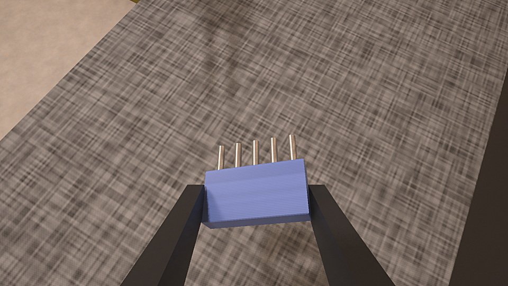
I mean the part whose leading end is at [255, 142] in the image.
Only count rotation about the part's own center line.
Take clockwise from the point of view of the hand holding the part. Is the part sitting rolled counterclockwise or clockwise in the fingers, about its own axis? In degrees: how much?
16° counterclockwise
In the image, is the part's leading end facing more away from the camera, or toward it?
Away
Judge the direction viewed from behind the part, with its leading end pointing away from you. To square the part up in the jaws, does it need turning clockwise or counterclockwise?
Clockwise
